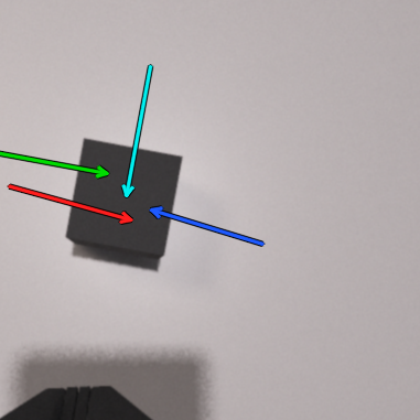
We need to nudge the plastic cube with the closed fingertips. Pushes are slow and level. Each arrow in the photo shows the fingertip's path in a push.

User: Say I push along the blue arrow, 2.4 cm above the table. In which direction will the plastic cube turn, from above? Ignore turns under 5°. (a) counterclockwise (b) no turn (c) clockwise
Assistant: b
